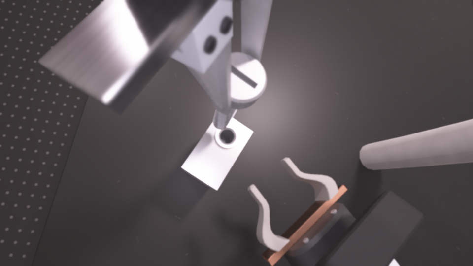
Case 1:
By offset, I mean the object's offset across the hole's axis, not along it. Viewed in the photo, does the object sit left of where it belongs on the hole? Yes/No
Yes

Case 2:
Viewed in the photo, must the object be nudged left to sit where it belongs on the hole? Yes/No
No

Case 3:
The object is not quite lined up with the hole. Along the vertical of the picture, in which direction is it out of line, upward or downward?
Upward
